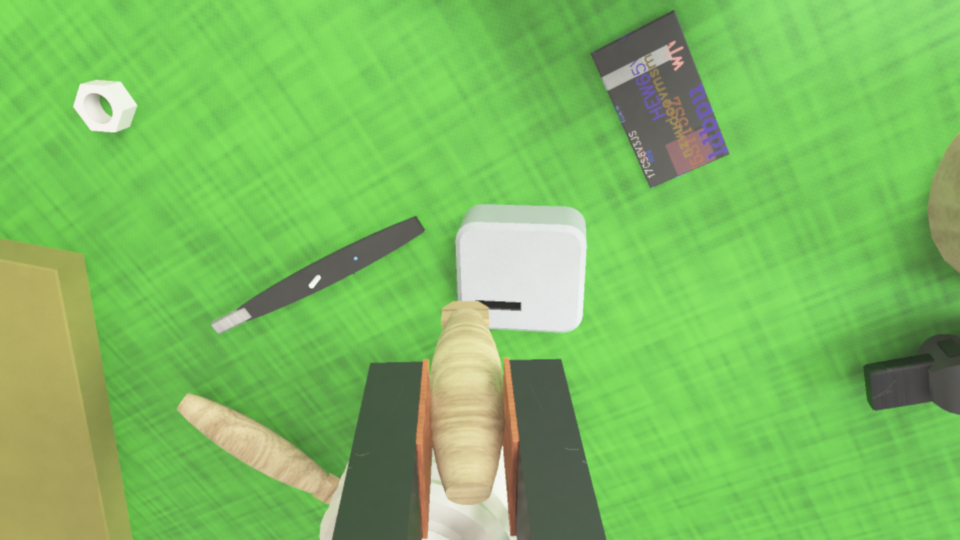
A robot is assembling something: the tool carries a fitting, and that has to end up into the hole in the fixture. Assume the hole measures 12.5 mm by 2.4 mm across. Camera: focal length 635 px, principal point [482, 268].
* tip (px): [465, 302]
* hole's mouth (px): [498, 305]
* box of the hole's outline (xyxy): [476, 300, 520, 310]
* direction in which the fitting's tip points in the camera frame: [-0.03, -0.45, 0.89]
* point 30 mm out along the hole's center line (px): [484, 366]
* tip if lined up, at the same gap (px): [495, 317]
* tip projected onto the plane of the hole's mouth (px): [468, 291]

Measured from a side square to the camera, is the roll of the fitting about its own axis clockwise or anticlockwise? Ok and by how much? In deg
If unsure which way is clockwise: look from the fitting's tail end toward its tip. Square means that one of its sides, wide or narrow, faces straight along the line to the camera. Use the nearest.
0 degrees

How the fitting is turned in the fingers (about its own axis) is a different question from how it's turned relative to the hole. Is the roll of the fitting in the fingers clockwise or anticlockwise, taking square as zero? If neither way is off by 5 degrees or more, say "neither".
neither

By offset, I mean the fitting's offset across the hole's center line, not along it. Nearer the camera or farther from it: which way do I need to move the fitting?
Farther from it.

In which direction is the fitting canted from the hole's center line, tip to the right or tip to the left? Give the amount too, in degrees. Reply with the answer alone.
9 degrees left

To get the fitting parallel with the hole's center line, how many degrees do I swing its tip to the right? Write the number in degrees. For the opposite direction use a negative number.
9
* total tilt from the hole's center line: 9 degrees
